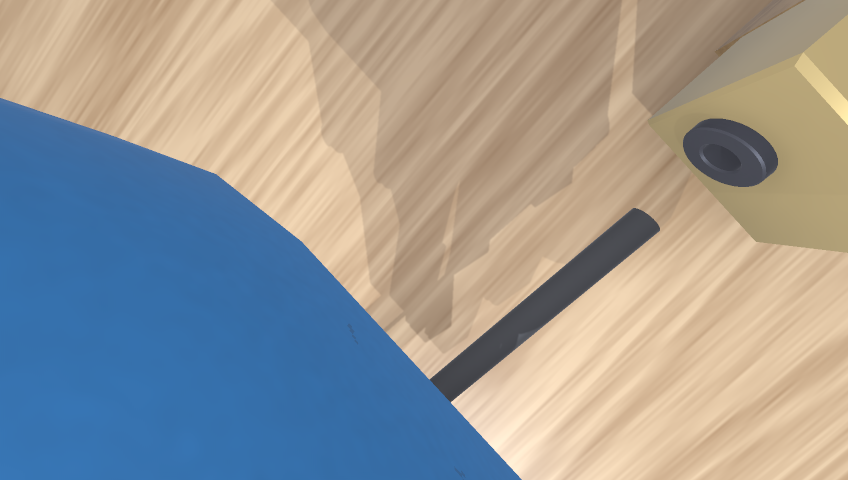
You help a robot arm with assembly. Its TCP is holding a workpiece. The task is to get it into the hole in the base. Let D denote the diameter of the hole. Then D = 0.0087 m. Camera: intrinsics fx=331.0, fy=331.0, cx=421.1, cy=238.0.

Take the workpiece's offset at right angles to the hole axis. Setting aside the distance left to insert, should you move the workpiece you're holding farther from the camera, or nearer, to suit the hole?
Nearer

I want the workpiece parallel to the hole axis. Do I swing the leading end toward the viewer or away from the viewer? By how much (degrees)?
0.0°
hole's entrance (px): (719, 159)
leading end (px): (645, 219)
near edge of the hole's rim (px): (728, 151)
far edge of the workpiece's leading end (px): (640, 223)
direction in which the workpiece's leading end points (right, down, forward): [0.73, -0.67, -0.13]
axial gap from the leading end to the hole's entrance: 21.3 mm
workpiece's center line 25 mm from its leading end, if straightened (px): (566, 285)
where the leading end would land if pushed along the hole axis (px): (717, 159)
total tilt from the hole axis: 0.0°
